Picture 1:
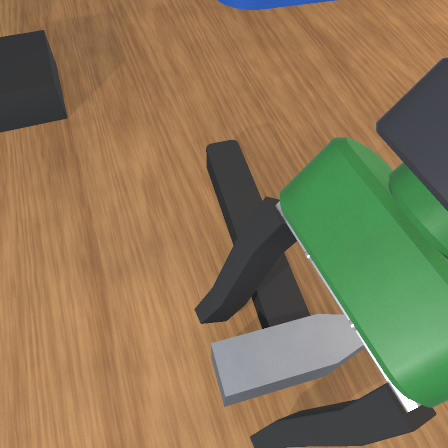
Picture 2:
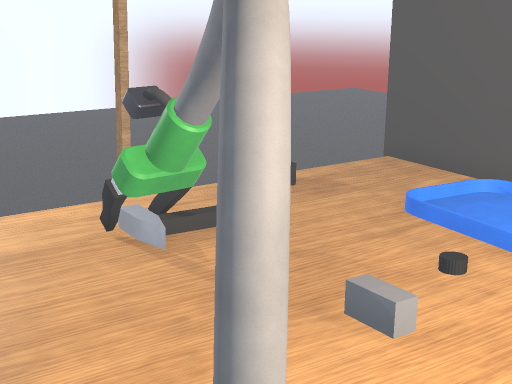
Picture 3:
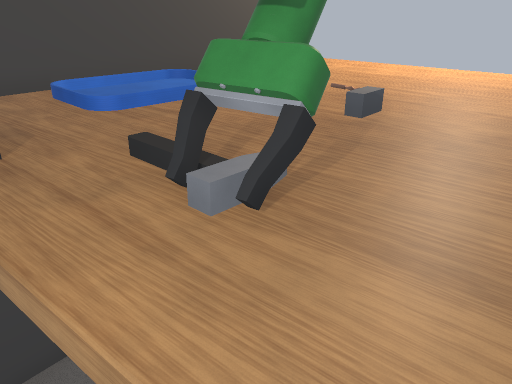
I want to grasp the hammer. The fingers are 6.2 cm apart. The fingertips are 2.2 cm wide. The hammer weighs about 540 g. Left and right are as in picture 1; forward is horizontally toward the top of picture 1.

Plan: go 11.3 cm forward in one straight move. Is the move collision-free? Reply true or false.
false
